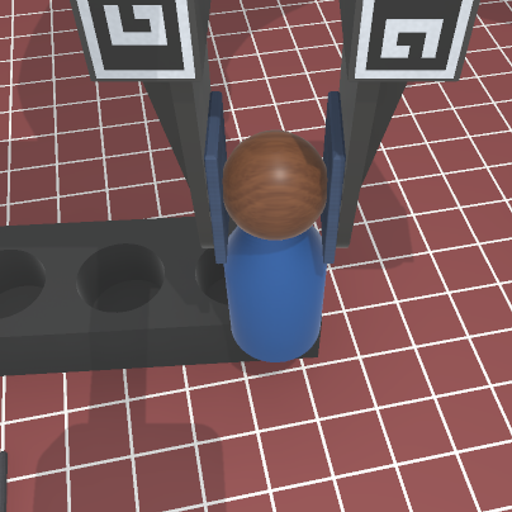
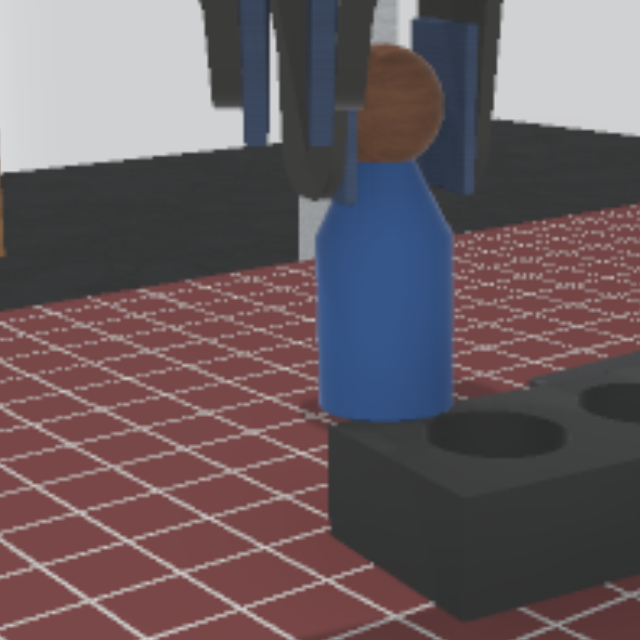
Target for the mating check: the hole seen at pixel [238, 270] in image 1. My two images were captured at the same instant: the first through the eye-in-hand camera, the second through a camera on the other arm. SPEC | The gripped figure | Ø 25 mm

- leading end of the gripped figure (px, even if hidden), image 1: x=275, y=323
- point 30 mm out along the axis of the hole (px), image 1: x=233, y=198
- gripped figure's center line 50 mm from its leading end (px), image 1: x=275, y=203
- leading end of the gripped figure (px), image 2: x=386, y=404
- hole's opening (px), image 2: x=495, y=433
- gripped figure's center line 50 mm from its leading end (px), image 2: x=381, y=135
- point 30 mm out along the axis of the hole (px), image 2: x=498, y=268
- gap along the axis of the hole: 1 mm
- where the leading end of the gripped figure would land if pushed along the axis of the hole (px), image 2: x=386, y=411
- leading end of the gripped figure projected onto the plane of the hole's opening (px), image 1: x=275, y=326
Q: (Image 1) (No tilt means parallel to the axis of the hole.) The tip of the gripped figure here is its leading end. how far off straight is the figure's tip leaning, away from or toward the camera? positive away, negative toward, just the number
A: +2.9°
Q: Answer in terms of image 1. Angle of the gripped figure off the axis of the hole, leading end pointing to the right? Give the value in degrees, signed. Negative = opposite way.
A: 0.4
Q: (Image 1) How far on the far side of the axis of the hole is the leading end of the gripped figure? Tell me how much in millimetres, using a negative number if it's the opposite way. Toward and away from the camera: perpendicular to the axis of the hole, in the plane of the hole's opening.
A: -20
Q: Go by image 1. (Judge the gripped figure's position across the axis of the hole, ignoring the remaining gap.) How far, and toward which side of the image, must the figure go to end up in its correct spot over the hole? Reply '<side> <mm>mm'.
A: left 10mm
